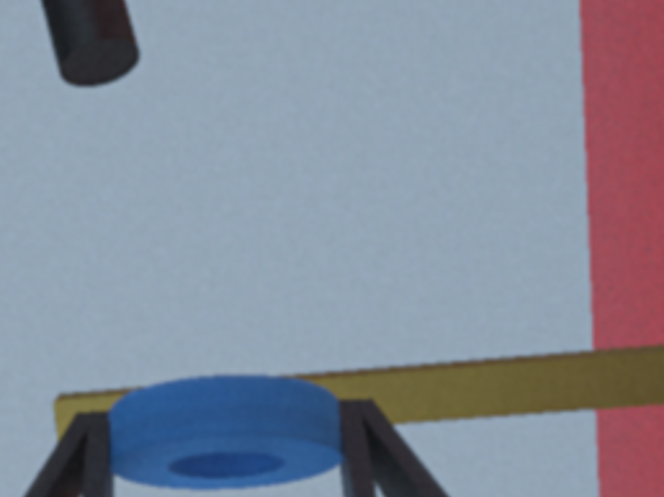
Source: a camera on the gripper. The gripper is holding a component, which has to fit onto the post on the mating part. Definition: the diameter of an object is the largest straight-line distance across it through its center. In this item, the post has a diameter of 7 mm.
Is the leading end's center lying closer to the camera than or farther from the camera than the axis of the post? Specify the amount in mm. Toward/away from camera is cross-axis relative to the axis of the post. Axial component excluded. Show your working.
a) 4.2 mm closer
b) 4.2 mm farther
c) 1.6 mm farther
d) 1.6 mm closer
Leading end at (223, 406), post at (99, 64)
Gap along the axis ≈ 30.3 mm
Pushed straight on, it lands at (133, 81)
Its miss has a component of 25.5 px farther from the camera
Scale that way ≈ 6.07 px/mm
Offset = 25.5 / 6.07 = 4.2 mm
Answer: b
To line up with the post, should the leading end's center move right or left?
Left
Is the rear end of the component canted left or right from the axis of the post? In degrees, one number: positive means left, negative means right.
12
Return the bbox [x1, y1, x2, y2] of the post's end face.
[58, 39, 140, 87]
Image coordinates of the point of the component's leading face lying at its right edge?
(338, 399)
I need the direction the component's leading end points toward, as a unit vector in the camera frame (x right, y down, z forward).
[-0.02, -0.96, 0.28]
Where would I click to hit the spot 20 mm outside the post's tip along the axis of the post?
(157, 280)
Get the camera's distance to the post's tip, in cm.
11.5 cm
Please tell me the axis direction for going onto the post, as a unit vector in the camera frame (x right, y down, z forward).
[-0.23, -0.93, 0.30]
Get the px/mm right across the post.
12.0
